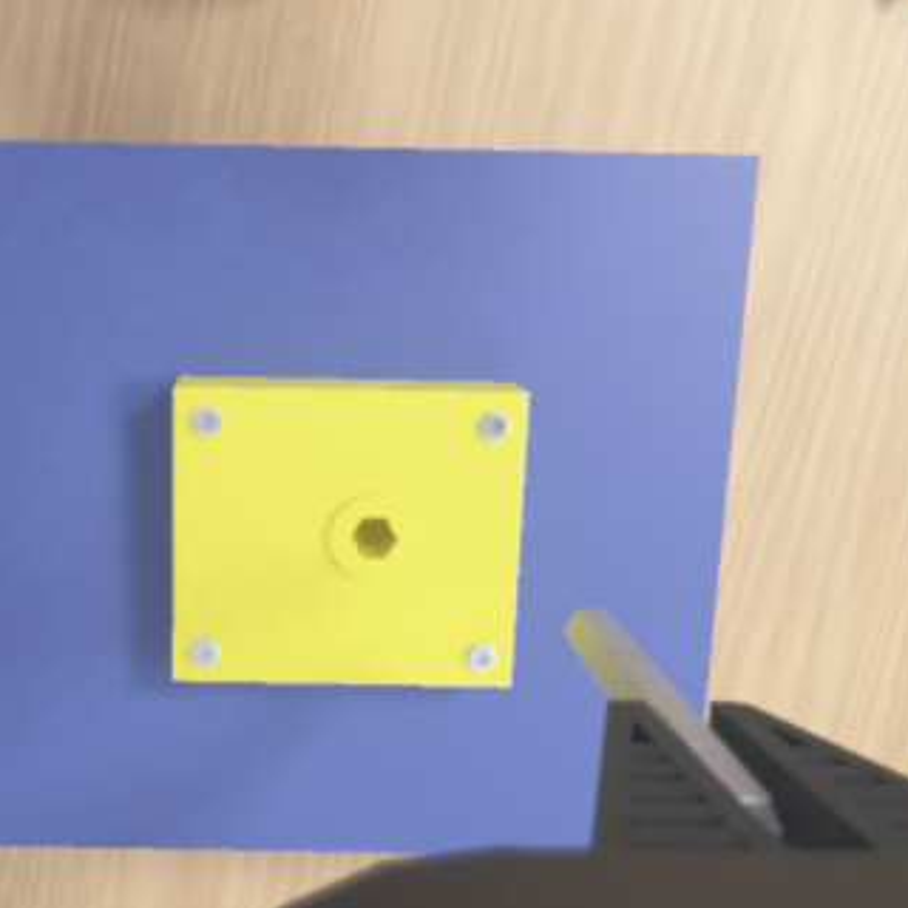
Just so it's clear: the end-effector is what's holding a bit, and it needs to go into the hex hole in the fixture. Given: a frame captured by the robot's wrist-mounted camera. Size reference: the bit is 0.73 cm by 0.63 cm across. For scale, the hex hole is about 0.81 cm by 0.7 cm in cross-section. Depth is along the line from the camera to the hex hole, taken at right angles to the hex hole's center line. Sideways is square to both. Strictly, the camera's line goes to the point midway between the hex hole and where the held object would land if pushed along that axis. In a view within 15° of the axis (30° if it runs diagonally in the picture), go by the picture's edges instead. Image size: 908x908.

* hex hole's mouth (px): (373, 539)
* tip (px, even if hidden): (589, 630)
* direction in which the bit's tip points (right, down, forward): [0.00, -0.20, 0.98]
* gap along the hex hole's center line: 4.07 cm
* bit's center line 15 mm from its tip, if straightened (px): (619, 669)
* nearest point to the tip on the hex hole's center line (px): (398, 615)
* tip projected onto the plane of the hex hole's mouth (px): (527, 551)
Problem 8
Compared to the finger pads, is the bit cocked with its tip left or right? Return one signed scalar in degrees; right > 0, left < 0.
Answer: 0
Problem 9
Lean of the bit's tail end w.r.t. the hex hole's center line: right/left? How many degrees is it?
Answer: 0 degrees
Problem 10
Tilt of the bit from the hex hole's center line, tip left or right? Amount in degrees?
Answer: 0 degrees
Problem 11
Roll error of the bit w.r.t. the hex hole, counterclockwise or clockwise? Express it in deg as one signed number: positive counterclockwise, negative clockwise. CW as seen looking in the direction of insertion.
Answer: 0
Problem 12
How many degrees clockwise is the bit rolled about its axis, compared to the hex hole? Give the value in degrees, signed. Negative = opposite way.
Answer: 0
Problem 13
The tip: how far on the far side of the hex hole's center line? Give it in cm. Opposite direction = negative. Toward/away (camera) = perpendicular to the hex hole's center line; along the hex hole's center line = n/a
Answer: 1.48
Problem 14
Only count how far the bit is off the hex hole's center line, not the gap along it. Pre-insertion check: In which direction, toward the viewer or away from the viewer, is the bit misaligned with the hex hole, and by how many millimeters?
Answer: Away from the viewer, 14.8 mm
